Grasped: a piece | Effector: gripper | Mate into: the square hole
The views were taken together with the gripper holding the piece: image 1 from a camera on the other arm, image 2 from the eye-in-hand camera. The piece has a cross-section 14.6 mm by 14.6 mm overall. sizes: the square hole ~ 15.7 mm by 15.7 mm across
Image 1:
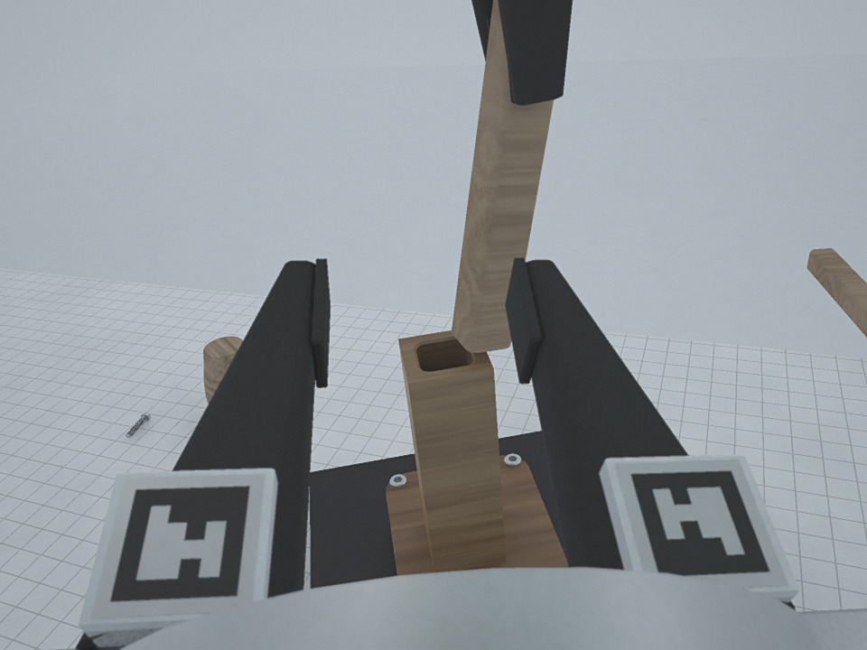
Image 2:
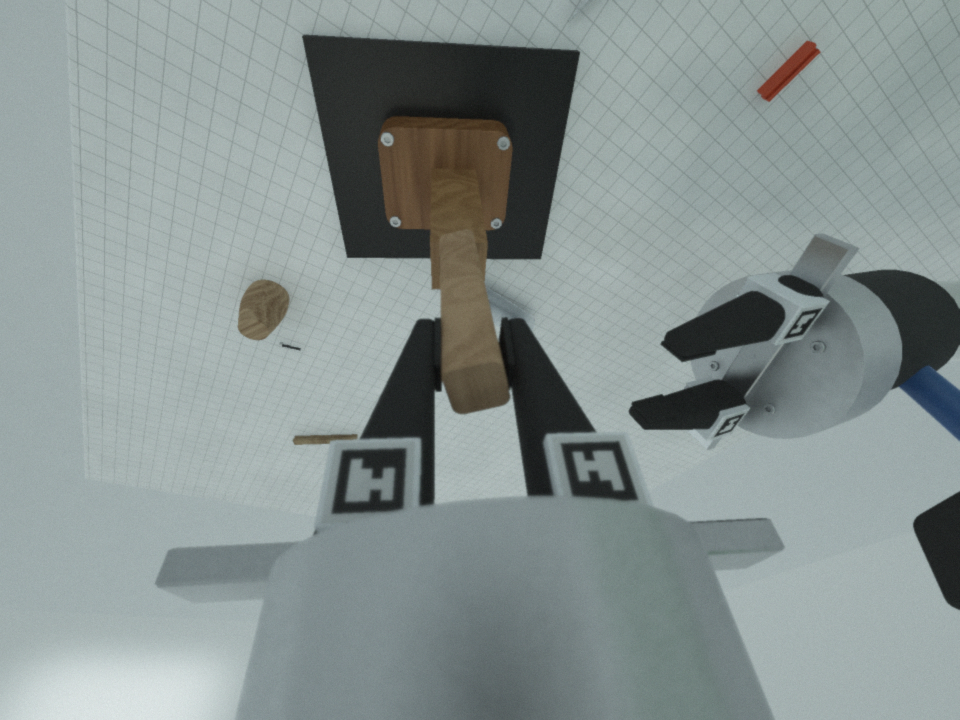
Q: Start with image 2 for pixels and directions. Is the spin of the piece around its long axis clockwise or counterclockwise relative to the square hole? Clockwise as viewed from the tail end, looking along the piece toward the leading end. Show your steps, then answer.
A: Across its leading end, its midline runs from (443, 252) to (474, 244)
Matched to the square hole, that would run from (442, 248) to (475, 248)
So it's rolled about 15° counterclockwise
Final answer: counterclockwise

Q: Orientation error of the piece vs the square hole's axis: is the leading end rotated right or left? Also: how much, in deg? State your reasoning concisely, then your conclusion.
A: Leading end at (459, 248)
50 mm back along its center line: (465, 301)
If it were straight, that would be at (464, 326)
The difference has a component of 2.8 px right
At about 2.99 px/mm, that's 2.8 / 2.99 = 0.9 mm
Its tail end leans asin(0.9 / 50) = 1° that way, so its leading end points left
Final answer: left, 1 degree

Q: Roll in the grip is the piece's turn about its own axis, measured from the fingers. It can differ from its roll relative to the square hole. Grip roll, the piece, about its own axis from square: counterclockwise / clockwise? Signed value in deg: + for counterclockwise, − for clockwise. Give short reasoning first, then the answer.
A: Across its leading end, its midline runs from (443, 252) to (474, 244)
Square in the fingers, that would run from (442, 248) to (475, 248)
So it's rolled about 15° counterclockwise
Final answer: 15

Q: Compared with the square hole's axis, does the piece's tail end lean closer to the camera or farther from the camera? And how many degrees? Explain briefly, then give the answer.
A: Leading end at (459, 248)
50 mm back along its center line: (465, 301)
If it were straight, that would be at (464, 326)
The difference has a component of 22.4 px closer to the camera
At about 2.31 px/mm, that's 22.4 / 2.31 = 9.7 mm
Its tail end leans asin(9.7 / 50) = 11° that way, so its leading end points farther from the camera
Final answer: closer, 11 degrees

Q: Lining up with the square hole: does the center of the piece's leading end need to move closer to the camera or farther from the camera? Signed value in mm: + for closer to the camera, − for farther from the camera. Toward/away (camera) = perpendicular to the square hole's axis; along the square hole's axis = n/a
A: -11.3

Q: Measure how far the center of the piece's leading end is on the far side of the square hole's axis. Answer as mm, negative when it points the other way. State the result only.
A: -11.3

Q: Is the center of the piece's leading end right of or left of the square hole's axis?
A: right
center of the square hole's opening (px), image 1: (443, 353)
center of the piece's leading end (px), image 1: (480, 339)
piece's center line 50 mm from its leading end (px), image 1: (505, 174)
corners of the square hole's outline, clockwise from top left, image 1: (414, 343), (464, 335), (475, 362), (421, 372)
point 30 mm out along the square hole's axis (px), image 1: (434, 262)
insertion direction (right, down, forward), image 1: [0.09, 0.85, 0.51]
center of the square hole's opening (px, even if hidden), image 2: (458, 267)
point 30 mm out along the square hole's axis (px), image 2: (461, 309)
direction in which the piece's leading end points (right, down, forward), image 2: [-0.09, -0.57, 0.82]
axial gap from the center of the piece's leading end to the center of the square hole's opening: 2.7 mm
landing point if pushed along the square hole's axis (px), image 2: (458, 244)
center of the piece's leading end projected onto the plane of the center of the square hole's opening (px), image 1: (481, 346)
